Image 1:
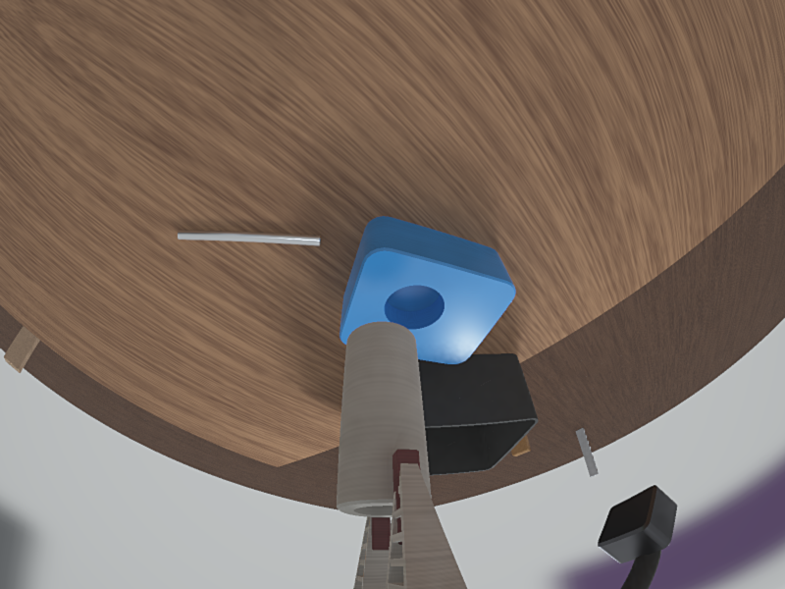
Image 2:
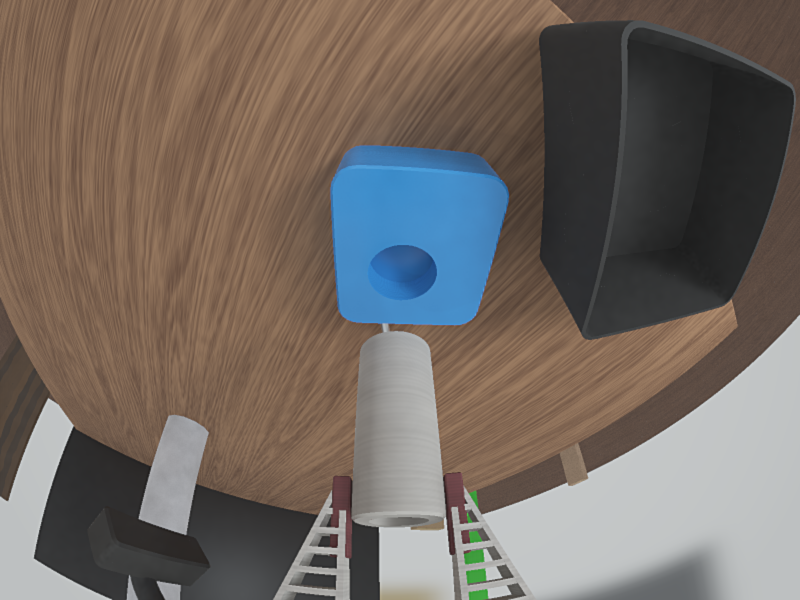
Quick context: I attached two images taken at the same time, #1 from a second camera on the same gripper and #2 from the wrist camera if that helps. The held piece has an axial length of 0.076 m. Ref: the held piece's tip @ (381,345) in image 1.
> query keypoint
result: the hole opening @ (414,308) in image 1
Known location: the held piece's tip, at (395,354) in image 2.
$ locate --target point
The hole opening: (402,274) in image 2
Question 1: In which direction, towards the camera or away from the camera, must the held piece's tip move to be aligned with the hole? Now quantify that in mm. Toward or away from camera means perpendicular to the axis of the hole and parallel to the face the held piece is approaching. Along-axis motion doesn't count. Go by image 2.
towards, 20.8 mm
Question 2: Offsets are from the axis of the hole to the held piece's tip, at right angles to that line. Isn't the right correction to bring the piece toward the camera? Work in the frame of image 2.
Yes
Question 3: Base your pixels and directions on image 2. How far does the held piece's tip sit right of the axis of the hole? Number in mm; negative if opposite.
-4.8
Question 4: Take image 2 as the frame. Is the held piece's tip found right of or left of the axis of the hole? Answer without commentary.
left
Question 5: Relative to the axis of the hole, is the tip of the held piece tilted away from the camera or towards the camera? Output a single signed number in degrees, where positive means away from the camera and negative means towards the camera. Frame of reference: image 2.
0
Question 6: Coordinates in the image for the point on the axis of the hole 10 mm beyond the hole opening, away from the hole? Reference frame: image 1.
(416,321)
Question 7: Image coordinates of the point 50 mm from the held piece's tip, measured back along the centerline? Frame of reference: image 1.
(382,445)
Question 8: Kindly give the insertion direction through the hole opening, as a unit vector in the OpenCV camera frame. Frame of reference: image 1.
[-0.04, -0.67, 0.74]
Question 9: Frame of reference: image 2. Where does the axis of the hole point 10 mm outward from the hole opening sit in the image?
(403,286)
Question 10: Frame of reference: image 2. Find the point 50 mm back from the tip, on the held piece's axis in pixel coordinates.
(397,456)
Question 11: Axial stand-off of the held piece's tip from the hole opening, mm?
34.4 mm
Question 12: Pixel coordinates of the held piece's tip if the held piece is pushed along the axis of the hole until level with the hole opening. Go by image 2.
(394,305)
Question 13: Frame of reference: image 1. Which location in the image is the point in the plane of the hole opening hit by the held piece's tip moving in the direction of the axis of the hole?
(380,297)
